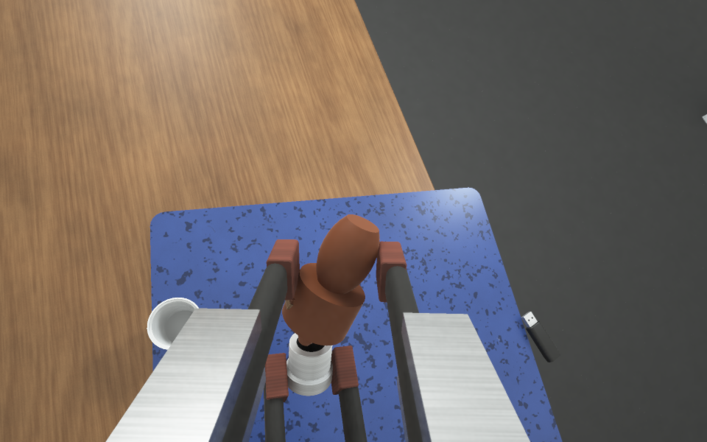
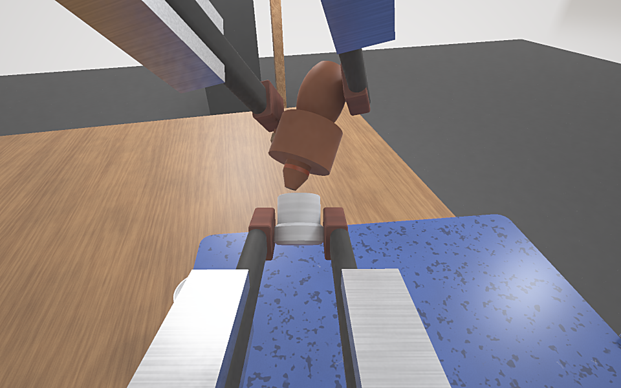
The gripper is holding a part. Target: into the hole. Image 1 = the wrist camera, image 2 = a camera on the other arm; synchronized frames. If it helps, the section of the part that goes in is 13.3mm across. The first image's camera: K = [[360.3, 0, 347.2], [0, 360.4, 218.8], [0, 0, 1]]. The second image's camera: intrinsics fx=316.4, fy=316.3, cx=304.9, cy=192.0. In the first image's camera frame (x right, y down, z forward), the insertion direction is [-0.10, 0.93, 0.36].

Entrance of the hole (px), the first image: (311, 341)
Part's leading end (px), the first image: (304, 341)
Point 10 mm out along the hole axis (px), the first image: (312, 325)
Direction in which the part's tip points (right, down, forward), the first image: [-0.41, 0.86, 0.30]
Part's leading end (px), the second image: (290, 188)
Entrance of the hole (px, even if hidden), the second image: (298, 196)
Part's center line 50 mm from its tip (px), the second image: (321, 98)
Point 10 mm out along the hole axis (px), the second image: (298, 177)
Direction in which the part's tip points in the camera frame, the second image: [-0.32, 0.94, -0.13]
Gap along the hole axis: 3.5 mm
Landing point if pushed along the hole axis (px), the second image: (290, 195)
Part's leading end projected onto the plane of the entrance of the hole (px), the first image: (303, 347)
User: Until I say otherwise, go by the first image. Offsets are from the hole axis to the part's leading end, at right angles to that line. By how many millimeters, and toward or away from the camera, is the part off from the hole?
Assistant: 4.0 mm toward the camera.
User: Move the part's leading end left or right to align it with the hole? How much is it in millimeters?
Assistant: Right, 3.4 mm
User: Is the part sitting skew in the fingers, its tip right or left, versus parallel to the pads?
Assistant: Left
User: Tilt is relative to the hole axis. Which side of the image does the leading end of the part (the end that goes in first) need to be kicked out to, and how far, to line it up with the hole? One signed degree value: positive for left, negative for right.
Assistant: -19°
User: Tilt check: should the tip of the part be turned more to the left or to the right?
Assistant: right
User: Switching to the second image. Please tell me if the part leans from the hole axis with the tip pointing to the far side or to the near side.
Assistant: Far side
